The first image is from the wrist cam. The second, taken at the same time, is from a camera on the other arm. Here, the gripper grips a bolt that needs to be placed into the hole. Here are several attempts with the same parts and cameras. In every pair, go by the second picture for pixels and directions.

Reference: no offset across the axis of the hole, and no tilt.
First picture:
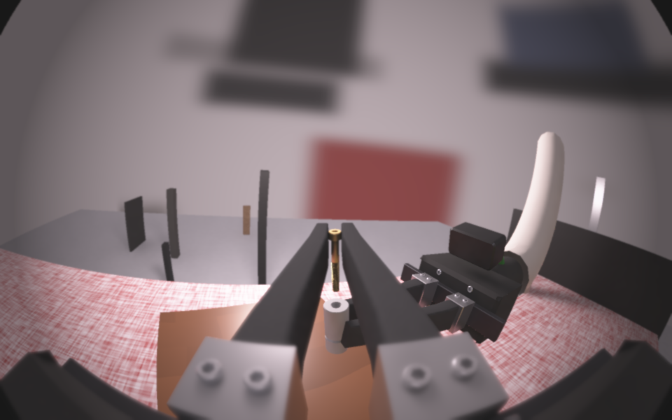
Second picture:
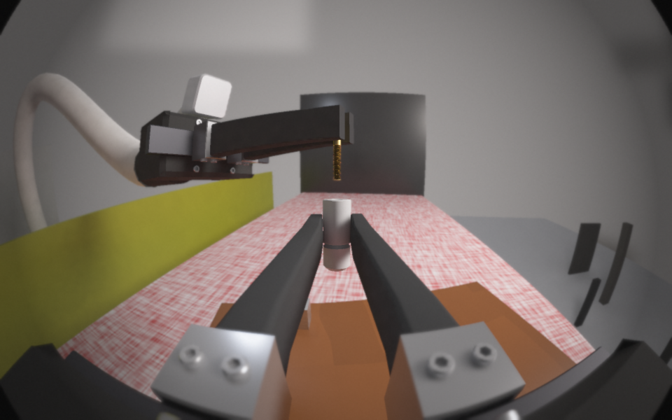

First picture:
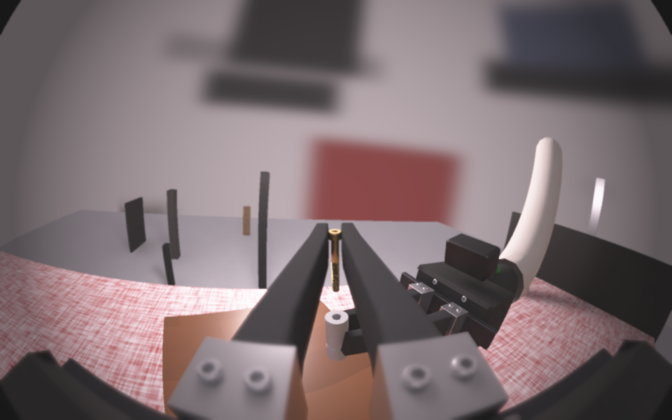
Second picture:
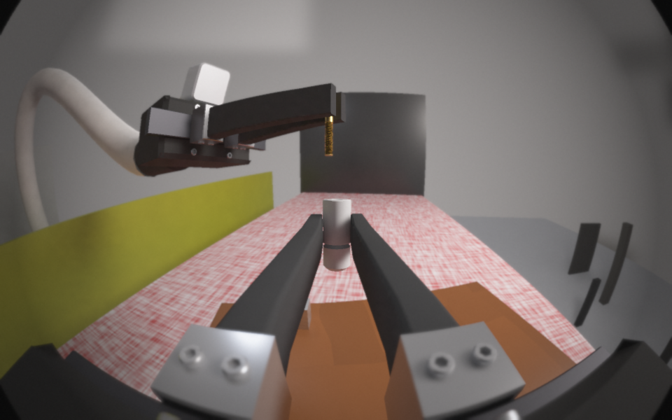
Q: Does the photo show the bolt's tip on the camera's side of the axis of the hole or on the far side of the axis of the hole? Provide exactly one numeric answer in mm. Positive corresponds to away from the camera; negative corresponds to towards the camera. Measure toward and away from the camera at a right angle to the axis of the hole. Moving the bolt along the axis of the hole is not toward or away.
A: 2
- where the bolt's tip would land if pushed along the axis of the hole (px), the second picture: [328, 199]
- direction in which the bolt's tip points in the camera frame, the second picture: [0.00, 1.00, 0.09]
